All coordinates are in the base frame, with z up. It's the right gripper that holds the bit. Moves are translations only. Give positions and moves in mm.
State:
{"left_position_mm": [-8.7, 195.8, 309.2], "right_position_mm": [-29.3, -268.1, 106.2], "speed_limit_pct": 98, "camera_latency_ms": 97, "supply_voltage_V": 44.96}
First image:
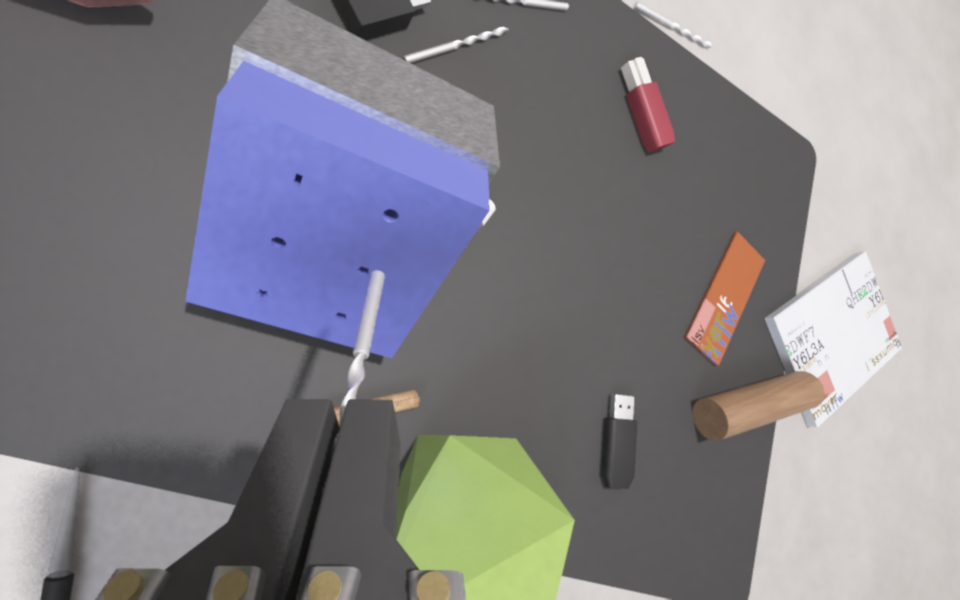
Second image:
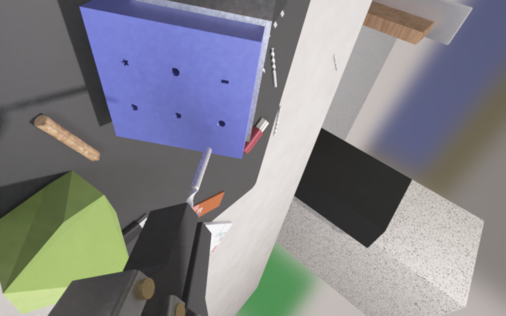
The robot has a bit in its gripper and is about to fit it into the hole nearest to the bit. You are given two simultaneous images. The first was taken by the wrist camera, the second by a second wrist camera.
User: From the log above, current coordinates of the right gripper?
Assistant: [-29.3, -268.1, 106.2]

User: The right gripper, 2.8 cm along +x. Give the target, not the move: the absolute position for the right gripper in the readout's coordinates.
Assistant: [-1.3, -268.1, 106.2]

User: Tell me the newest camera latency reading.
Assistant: 97 ms
